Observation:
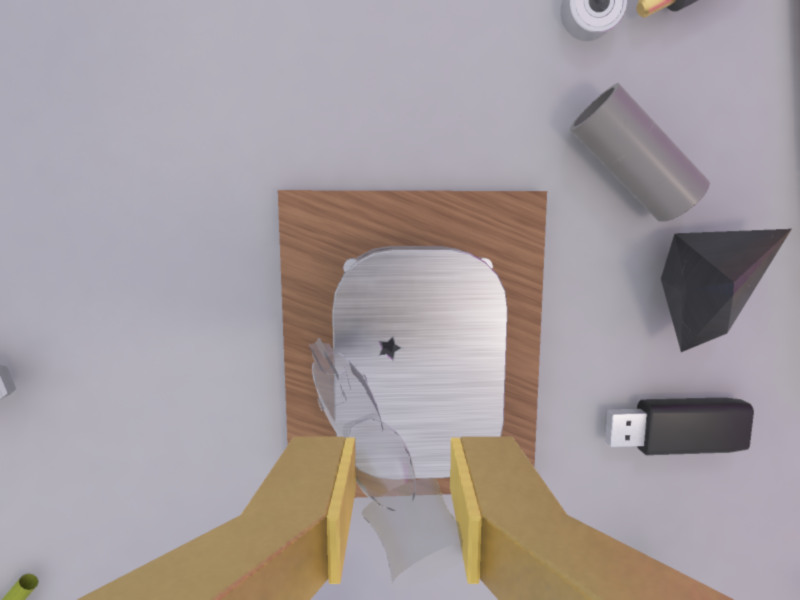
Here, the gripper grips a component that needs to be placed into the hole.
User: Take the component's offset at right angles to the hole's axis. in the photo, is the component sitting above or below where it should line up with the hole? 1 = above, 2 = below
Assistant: 1
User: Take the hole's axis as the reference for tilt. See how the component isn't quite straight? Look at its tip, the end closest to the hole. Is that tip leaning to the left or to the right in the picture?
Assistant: Left
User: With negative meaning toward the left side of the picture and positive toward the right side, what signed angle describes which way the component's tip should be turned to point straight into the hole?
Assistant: +17°
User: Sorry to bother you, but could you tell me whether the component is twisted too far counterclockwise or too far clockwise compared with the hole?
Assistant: Counterclockwise
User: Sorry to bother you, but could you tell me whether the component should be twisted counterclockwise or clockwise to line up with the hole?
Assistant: Clockwise
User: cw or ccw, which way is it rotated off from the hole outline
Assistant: ccw
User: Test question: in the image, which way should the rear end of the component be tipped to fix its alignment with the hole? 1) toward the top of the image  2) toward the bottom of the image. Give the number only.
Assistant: 1
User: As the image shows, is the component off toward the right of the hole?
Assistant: No
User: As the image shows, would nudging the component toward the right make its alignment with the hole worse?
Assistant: No
